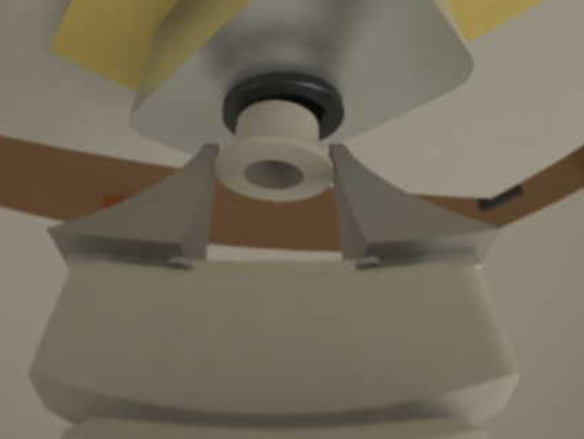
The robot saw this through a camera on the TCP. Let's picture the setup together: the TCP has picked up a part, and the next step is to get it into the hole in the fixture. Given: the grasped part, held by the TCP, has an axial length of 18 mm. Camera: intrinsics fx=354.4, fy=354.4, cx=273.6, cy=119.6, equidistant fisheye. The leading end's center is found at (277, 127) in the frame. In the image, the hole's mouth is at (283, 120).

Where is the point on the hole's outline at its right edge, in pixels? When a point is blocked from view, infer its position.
(323, 119)
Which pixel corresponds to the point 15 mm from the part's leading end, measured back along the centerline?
(274, 166)
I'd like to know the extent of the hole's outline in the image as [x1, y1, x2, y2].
[243, 97, 323, 139]
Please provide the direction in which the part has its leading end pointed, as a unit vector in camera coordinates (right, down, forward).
[0.07, -0.79, 0.61]
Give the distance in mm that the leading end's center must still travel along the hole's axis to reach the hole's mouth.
2.9 mm
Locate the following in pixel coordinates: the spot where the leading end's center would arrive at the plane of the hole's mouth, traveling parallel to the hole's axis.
(277, 119)
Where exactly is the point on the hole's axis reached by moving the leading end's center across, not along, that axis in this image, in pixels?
(283, 127)
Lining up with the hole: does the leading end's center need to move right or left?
right
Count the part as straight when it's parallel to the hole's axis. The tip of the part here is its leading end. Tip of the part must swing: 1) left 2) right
1
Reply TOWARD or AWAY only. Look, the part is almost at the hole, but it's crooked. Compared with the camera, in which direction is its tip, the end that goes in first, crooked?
AWAY
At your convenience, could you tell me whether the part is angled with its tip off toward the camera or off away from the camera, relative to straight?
Away
